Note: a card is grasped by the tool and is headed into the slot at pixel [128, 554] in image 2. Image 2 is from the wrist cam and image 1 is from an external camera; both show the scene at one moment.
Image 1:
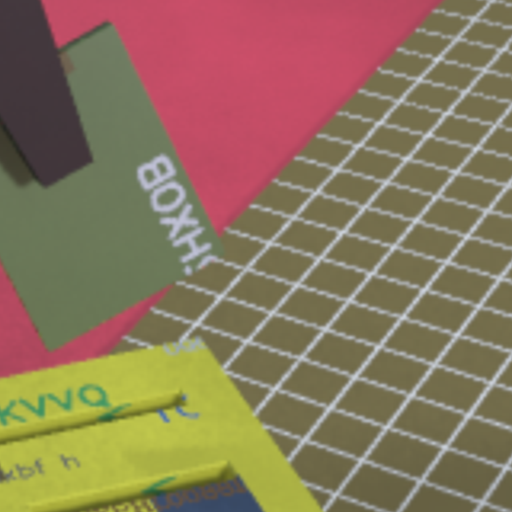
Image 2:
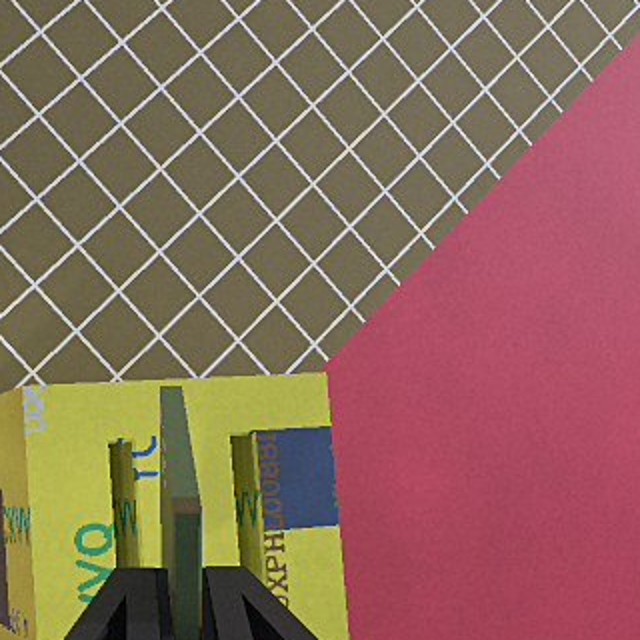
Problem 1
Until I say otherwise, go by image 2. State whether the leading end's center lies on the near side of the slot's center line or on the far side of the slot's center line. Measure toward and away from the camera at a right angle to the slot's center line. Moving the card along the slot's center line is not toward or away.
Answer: near side
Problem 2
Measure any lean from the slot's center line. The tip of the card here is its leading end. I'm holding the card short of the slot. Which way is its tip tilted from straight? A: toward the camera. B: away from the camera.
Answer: B
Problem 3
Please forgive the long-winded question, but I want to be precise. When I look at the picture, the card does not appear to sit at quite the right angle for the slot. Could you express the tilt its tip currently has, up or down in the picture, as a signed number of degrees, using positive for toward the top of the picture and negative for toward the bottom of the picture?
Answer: +23°
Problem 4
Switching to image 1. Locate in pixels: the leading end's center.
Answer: [135, 301]
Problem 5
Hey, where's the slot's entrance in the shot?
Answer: [88, 417]
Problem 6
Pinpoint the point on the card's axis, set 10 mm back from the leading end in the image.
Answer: [99, 231]
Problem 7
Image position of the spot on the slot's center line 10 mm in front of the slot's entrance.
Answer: [89, 352]
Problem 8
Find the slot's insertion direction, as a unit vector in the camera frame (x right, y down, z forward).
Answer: [0.09, 0.82, 0.57]
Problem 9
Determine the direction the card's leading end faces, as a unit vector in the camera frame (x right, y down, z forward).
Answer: [0.48, 0.82, 0.30]
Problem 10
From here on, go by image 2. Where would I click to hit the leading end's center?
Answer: [171, 502]
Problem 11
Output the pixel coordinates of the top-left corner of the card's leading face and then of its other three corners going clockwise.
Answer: [159, 385], [181, 384], [181, 613], [160, 614]
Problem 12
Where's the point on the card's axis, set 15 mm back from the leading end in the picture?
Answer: [177, 566]
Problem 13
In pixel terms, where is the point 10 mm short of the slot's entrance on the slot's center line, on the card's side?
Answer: [158, 558]
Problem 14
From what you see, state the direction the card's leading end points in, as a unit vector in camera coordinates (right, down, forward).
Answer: [0.00, -0.25, 0.97]
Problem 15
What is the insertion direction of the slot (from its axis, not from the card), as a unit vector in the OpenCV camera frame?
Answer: [-0.30, 0.12, 0.95]
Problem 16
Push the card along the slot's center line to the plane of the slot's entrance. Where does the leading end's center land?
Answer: [121, 501]
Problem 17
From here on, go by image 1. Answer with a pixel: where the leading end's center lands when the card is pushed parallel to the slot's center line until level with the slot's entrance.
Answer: [132, 405]
